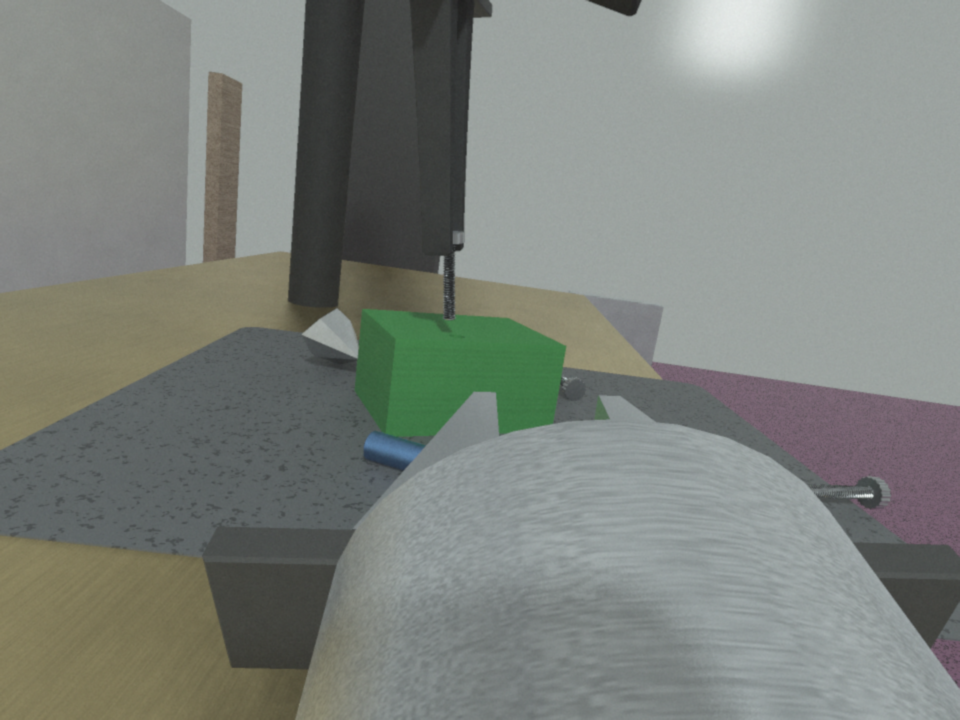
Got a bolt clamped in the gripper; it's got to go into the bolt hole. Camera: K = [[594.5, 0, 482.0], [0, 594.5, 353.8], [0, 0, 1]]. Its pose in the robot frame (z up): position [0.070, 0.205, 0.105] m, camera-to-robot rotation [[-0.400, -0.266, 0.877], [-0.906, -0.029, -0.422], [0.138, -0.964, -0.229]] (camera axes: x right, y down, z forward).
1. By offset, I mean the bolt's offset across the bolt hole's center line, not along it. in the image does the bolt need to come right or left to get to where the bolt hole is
right

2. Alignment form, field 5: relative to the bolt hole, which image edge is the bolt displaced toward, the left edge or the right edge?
Left edge

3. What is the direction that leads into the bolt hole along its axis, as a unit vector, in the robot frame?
[0.00, 0.00, -1.00]

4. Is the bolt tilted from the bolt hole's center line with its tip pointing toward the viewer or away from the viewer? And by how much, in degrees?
away, 2.8°

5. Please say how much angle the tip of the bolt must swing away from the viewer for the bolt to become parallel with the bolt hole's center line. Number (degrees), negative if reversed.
-2.8

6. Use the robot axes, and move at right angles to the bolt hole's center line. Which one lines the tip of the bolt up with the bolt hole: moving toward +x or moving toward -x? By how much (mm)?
-x, 1.3 mm

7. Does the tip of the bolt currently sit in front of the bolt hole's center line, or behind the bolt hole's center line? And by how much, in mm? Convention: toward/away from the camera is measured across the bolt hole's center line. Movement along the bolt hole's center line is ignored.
Can't tell exactly from this view: probably between 6.0 mm in front and 4.0 mm behind. A closer look or another angle would help.

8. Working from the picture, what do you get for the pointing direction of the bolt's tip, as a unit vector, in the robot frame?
[0.00, -0.13, -0.99]

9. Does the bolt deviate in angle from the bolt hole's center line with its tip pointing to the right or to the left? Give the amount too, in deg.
right, 7.0°

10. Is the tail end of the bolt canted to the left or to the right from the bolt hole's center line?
left
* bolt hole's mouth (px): (457,336)
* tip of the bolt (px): (449,319)
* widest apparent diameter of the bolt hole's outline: 16 px
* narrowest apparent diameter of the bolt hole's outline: 3 px
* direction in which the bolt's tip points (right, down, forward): [-0.02, 0.96, 0.28]
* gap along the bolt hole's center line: 7.9 mm
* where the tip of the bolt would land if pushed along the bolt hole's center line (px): (447,335)
